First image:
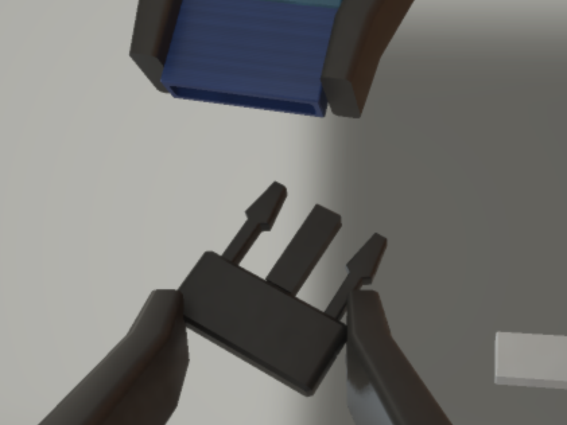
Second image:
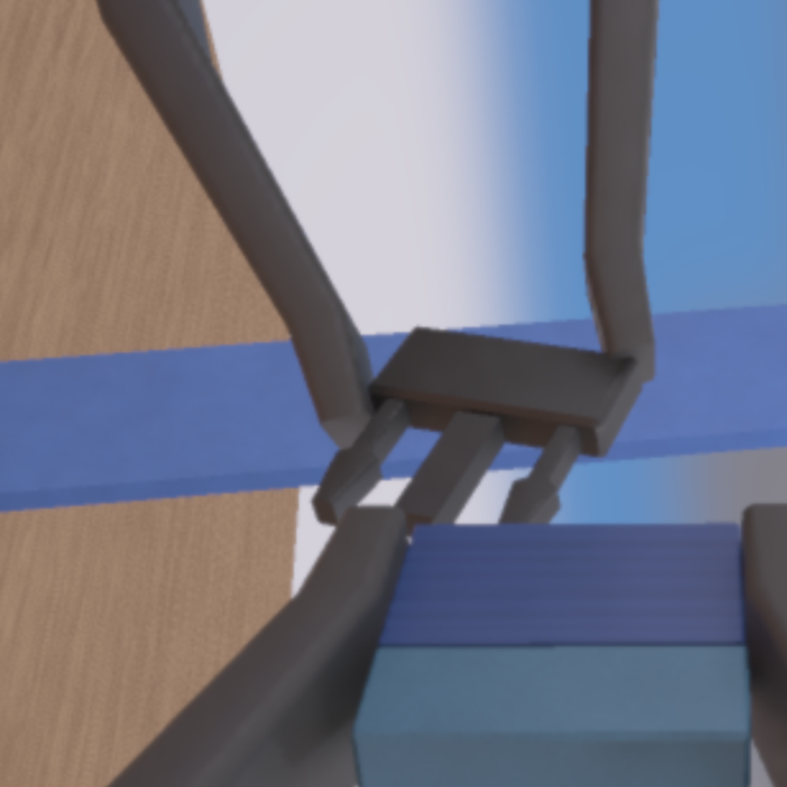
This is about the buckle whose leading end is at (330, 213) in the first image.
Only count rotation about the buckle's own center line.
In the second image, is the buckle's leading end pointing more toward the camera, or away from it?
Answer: Toward
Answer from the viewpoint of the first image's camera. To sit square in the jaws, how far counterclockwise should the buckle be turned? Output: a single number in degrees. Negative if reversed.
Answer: -4
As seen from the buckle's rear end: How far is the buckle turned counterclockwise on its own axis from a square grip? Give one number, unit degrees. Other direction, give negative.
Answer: +4
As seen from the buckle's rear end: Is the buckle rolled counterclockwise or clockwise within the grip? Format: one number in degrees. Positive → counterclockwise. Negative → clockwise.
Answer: +4
